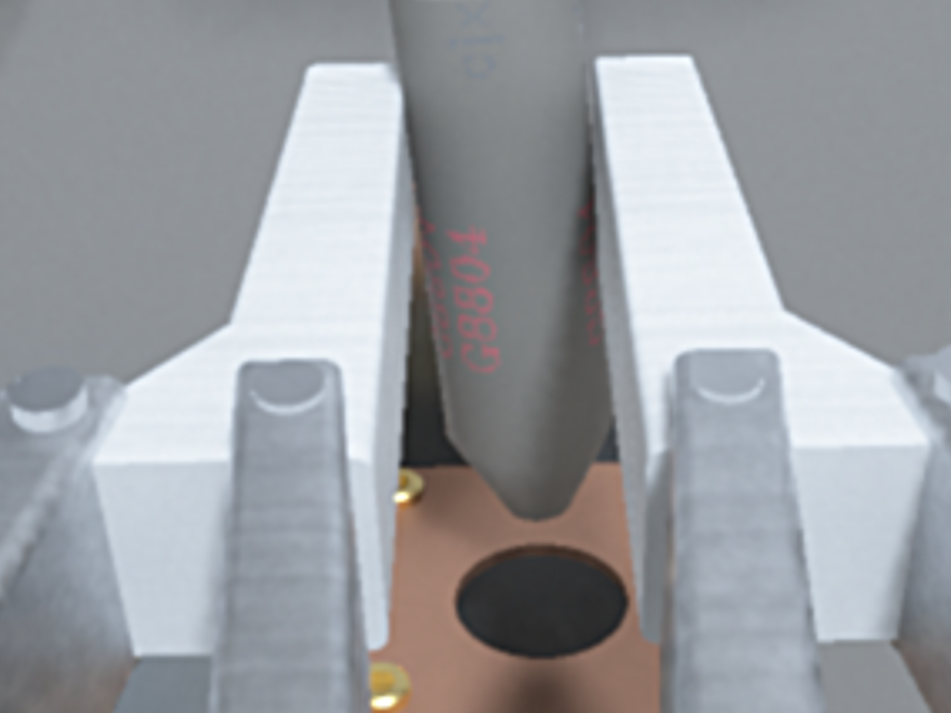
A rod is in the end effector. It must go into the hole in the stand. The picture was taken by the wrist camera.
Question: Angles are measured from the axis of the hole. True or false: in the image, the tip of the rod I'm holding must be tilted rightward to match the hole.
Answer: False

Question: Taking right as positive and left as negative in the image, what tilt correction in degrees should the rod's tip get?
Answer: -4.5°
